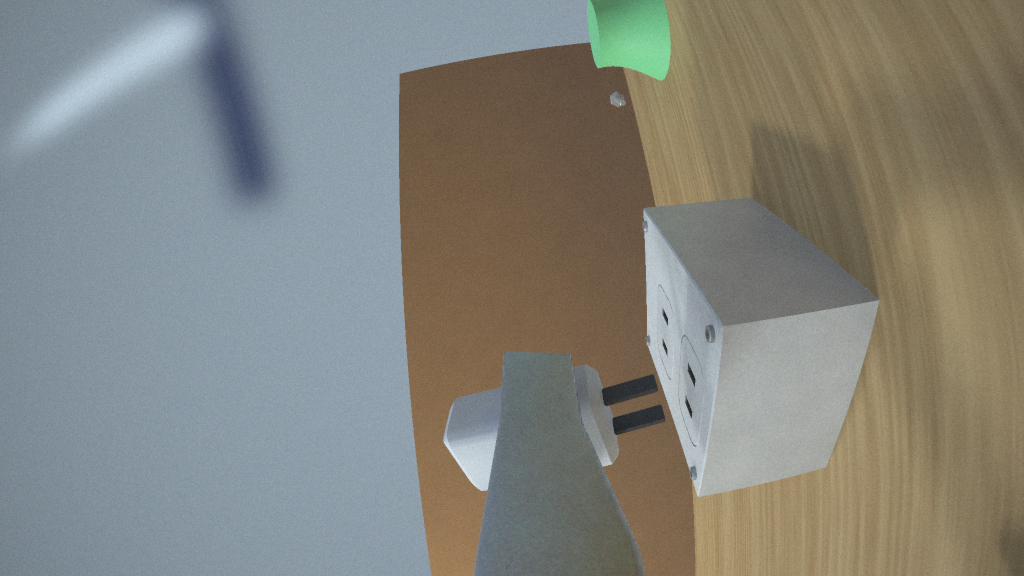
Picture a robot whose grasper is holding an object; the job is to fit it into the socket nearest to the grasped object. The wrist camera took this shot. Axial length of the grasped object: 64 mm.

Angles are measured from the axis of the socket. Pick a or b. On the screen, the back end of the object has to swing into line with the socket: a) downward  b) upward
b
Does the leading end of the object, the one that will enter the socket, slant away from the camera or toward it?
toward
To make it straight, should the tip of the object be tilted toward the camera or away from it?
The tip should be tilted 9.4° away from the camera.
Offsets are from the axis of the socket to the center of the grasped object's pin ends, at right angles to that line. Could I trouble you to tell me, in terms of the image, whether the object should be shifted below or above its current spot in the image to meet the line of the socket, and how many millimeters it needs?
Above, 0.6 mm
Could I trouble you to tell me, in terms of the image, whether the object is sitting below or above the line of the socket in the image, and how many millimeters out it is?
Below, 0.6 mm
